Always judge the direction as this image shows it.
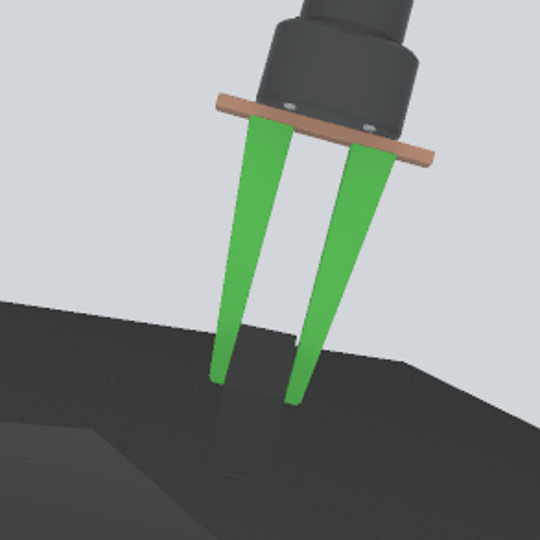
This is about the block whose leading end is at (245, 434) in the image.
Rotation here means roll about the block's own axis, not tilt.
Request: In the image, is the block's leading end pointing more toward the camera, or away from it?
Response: Toward

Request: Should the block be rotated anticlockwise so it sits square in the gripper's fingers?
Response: No

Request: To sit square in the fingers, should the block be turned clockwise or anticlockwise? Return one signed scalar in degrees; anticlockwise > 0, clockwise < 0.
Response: -5
